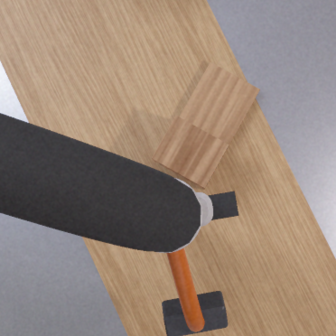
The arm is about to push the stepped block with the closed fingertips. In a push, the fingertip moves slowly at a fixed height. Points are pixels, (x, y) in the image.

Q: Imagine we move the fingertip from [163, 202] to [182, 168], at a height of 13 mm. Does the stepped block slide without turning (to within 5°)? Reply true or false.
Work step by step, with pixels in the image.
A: In the image, it goes mostly up.
The center of mass is at [197, 142].
The push's line passes through the center of mass.
Pushing up, through the center of mass, slides it with almost no turn.
Answer: true
